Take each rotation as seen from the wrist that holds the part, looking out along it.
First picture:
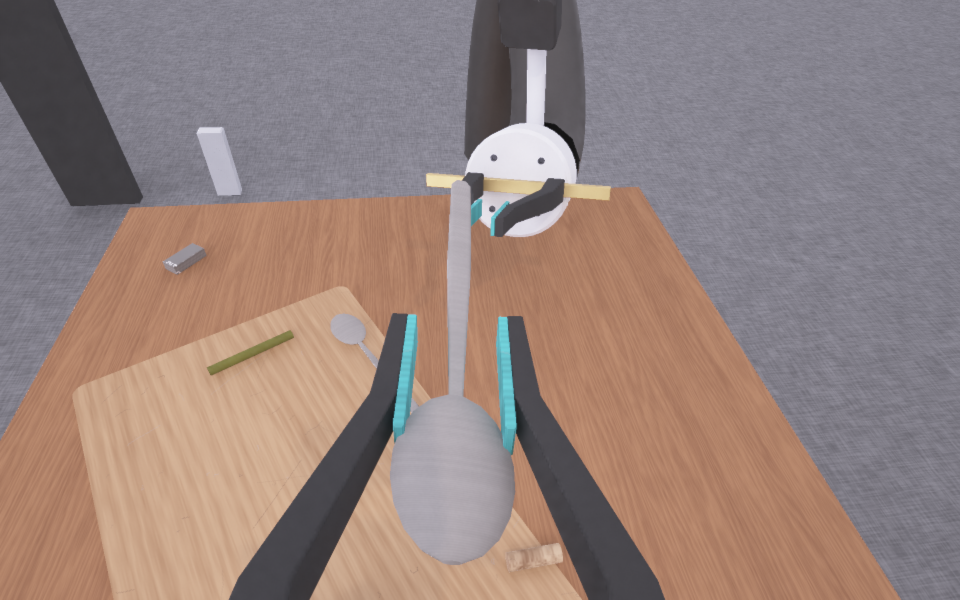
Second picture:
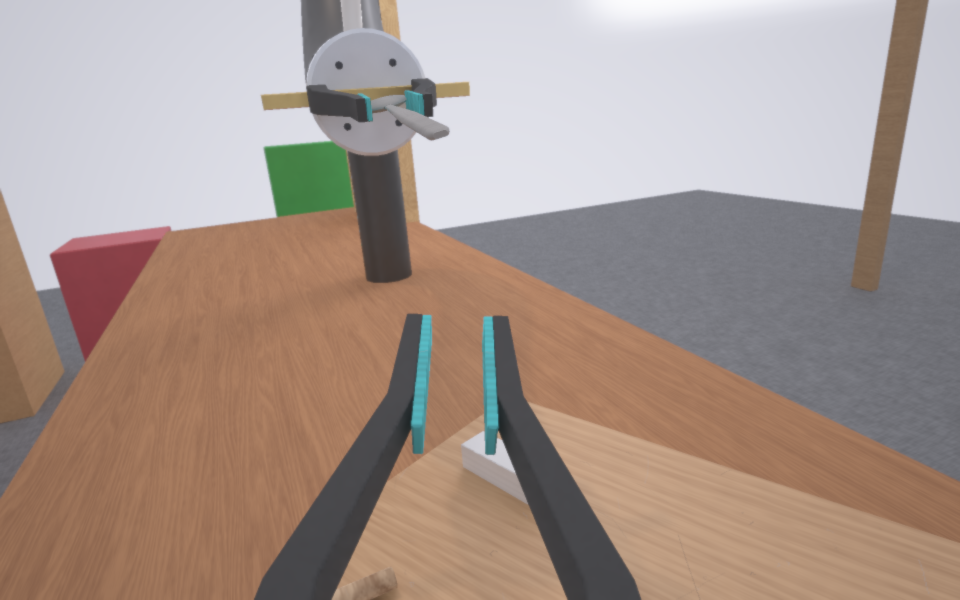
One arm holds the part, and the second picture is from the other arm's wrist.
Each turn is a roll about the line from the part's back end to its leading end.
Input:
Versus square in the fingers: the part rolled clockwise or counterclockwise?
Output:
Clockwise
